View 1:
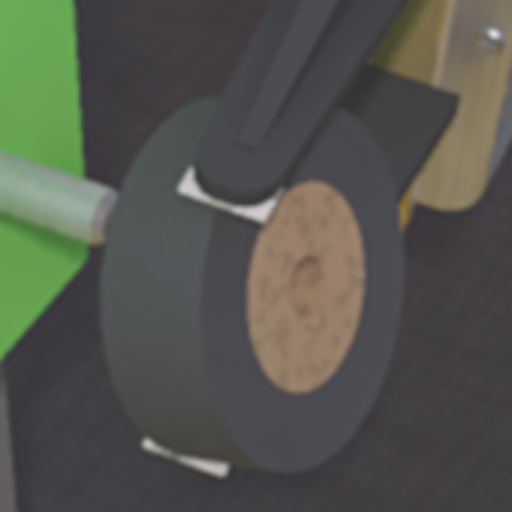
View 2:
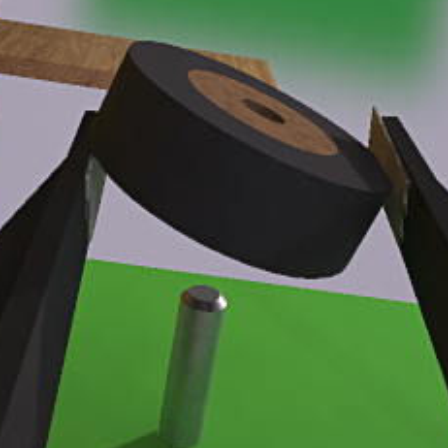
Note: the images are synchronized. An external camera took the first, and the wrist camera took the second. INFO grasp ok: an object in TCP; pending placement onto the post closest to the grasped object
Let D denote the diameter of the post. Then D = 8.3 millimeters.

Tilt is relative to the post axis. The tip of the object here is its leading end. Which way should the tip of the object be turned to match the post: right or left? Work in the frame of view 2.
Right

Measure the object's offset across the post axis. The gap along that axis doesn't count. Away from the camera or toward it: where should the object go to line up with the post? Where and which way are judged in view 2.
Toward it

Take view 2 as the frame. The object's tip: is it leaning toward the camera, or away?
toward

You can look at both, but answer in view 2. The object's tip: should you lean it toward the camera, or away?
away

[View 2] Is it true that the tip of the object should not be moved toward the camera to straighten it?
Yes

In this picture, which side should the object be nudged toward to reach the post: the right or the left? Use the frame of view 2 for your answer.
It should be nudged toward the right.

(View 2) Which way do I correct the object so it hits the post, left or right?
right
